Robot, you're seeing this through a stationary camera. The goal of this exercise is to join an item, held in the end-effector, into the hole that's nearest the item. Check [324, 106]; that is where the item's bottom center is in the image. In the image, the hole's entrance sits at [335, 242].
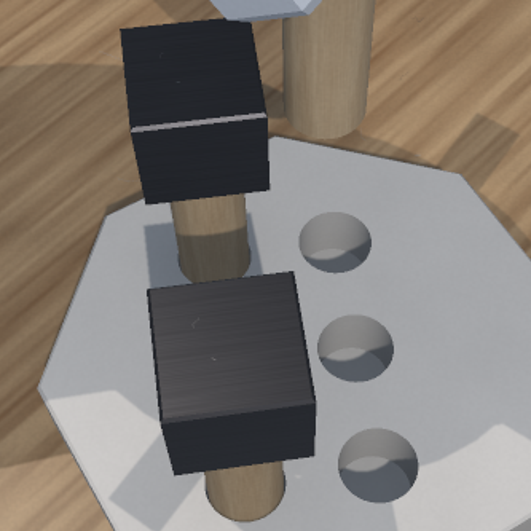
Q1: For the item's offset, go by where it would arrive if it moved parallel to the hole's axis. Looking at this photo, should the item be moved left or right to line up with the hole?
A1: It should be moved right.
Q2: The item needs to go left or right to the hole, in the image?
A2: Right
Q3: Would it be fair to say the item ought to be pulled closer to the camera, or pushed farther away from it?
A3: pushed
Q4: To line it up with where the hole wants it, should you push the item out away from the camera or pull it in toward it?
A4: Push out
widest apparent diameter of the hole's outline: 73 px
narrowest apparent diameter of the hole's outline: 61 px
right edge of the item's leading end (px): [366, 107]
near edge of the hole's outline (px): [333, 273]
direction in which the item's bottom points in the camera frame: [-0.01, 0.44, 0.90]
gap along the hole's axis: 41 mm
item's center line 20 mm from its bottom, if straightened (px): [328, 16]
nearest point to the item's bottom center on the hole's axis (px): [343, 103]
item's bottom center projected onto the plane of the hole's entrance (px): [319, 244]
